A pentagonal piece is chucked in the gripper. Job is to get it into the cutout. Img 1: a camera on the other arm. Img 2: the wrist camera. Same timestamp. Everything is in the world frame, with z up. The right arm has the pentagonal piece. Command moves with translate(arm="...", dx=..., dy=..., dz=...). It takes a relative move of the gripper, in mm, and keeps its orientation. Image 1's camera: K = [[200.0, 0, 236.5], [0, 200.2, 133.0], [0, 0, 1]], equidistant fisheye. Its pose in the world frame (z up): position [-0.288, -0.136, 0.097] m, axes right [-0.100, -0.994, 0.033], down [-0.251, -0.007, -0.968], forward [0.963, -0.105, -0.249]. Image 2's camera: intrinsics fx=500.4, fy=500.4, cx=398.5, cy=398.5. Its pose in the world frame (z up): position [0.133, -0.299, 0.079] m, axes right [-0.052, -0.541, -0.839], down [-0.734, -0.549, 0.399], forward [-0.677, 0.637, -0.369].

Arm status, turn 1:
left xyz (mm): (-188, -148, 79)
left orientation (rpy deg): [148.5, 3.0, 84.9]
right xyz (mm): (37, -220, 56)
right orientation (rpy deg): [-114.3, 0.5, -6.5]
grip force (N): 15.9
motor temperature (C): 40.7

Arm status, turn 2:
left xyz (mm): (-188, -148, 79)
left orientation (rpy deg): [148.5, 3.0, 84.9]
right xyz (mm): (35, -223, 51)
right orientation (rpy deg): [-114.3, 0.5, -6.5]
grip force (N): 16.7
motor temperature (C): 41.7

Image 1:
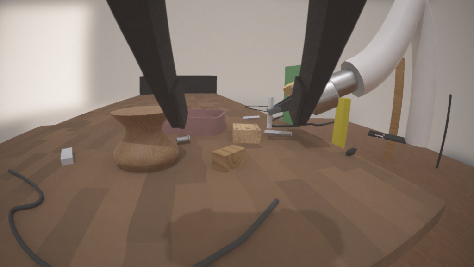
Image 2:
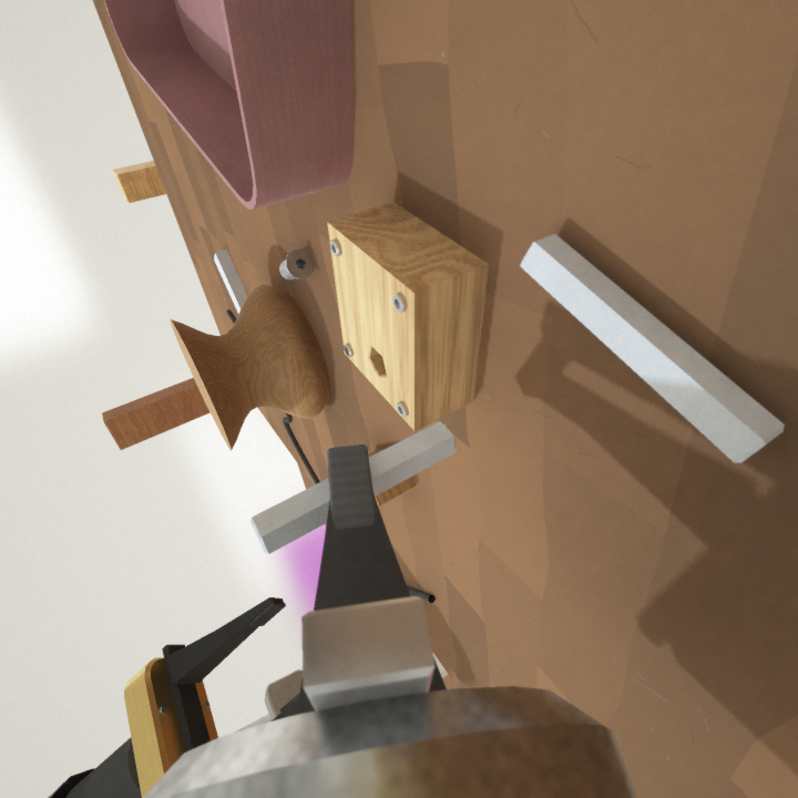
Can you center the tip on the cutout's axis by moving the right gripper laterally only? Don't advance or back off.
translate(arm="right", dx=1, dy=37, dz=0)
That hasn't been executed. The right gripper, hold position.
translate(arm="right", dx=0, dy=0, dz=0)
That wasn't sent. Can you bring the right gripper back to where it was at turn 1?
translate(arm="right", dx=2, dy=3, dz=5)
